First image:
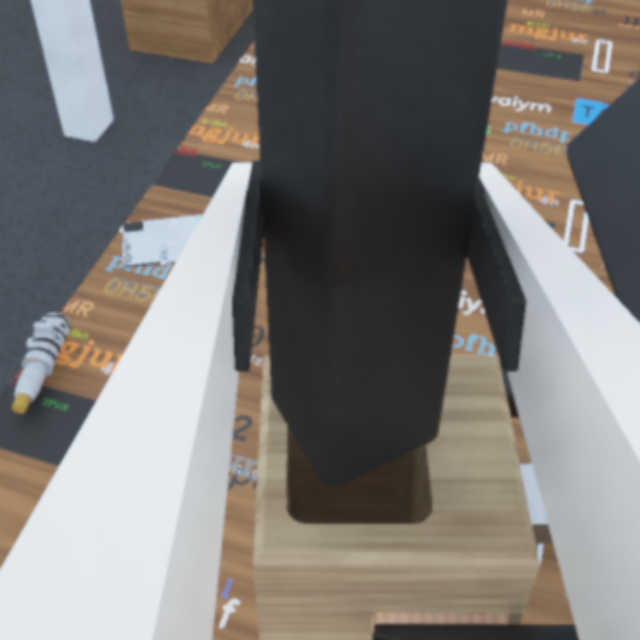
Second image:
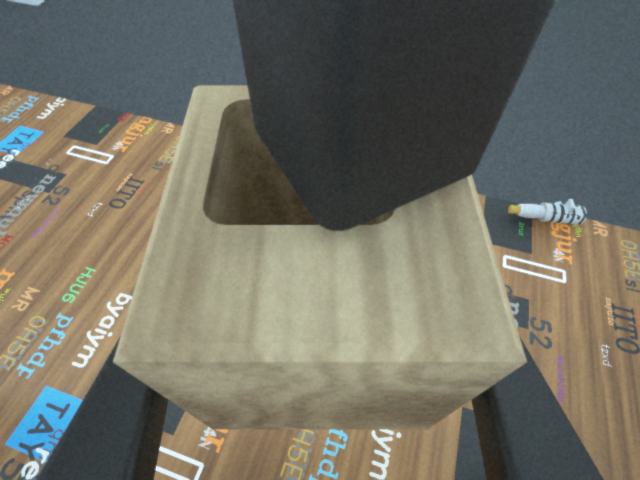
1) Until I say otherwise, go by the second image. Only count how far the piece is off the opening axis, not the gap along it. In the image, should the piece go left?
Yes

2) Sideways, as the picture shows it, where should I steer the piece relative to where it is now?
Further left

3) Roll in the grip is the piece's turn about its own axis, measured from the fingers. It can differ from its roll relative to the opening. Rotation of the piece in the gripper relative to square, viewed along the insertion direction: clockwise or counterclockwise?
Counterclockwise

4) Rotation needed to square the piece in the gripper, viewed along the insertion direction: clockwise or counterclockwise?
Clockwise

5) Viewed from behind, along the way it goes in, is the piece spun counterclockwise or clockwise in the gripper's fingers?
counterclockwise

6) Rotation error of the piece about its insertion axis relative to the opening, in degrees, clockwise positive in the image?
-28

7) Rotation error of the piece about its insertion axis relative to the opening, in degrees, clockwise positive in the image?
-28

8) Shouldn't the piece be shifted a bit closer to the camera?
Yes
